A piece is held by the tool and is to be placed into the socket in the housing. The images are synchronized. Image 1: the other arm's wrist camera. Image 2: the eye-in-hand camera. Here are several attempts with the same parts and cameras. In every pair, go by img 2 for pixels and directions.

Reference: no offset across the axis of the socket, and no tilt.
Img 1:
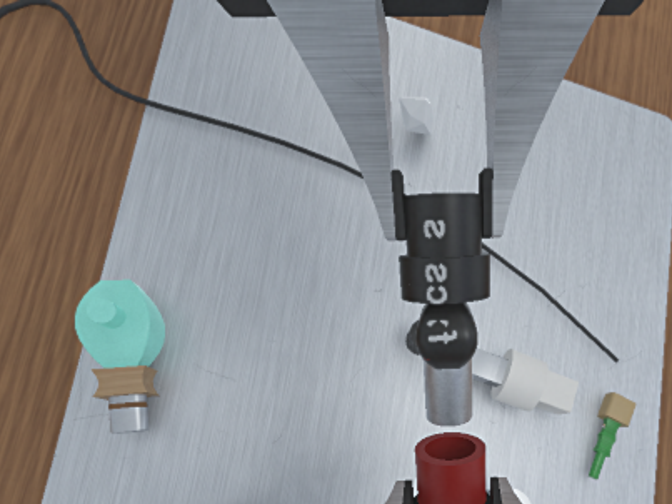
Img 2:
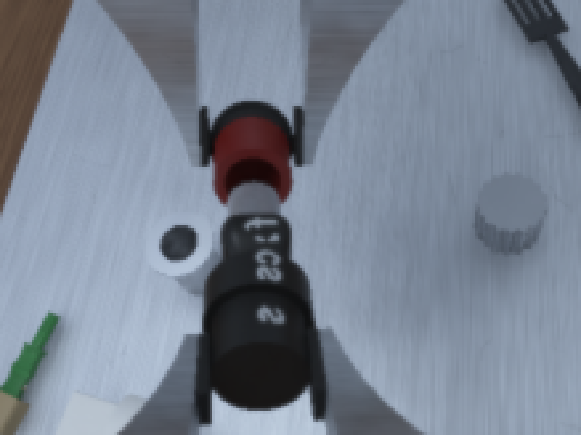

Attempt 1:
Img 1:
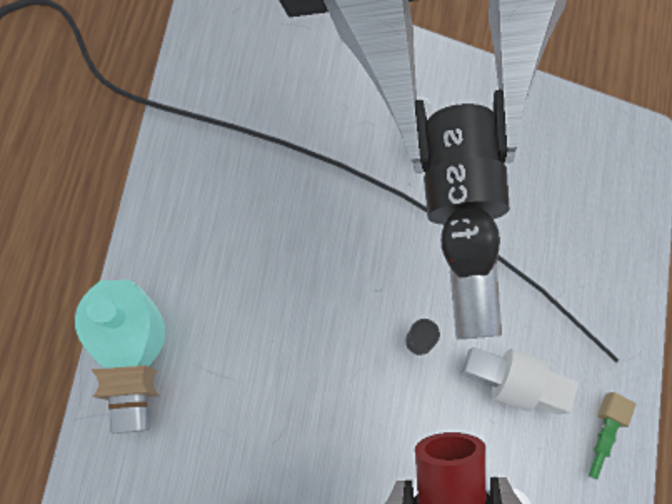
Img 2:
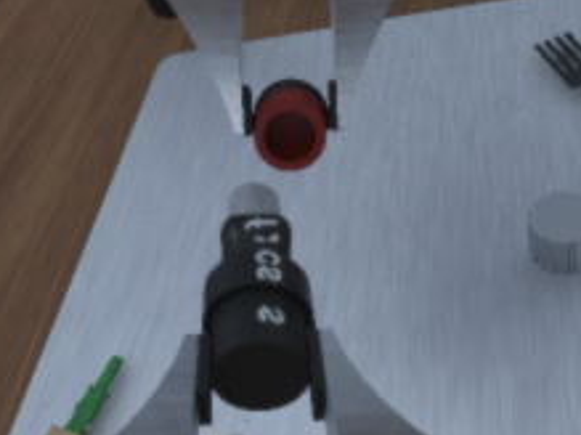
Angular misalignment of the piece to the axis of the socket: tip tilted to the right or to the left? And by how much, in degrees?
left, 6°
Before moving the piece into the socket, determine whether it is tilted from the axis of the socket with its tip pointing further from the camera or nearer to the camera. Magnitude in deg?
nearer, 13°
